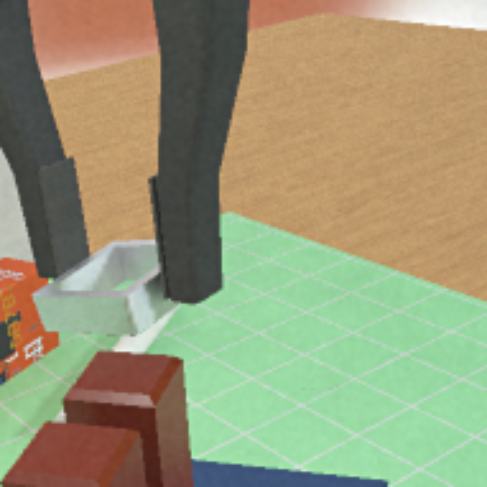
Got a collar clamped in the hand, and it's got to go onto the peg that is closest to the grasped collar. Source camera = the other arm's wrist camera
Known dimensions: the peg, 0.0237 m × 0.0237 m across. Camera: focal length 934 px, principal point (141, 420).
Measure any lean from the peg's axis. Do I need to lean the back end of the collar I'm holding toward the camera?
Yes.
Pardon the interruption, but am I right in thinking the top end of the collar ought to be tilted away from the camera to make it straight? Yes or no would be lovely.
No
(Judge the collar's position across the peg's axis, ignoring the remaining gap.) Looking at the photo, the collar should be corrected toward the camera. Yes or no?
Yes
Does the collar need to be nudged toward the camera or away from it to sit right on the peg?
Toward it
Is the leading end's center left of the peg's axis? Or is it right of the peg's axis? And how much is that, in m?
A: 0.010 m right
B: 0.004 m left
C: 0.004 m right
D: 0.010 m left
C
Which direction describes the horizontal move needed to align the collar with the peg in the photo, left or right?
Left
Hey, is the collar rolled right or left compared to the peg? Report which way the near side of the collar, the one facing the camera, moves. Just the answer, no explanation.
left
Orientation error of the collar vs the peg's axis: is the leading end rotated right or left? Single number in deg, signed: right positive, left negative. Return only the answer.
11.6
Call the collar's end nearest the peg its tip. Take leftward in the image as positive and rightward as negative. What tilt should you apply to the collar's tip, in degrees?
11.6°
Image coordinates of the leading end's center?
(130, 303)
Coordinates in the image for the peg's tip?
(123, 371)
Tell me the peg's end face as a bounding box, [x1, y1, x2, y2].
[71, 350, 172, 395]
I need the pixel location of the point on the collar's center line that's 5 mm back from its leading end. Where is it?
(124, 284)
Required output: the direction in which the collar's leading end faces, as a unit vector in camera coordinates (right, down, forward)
[0.30, 0.84, 0.45]
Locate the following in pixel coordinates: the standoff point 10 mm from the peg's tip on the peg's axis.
(118, 335)
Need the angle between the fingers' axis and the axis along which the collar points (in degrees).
9.8
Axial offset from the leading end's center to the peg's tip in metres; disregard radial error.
0.015 m
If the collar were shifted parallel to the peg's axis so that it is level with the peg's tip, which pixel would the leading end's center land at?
(136, 356)
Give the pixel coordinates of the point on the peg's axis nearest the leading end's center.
(116, 317)
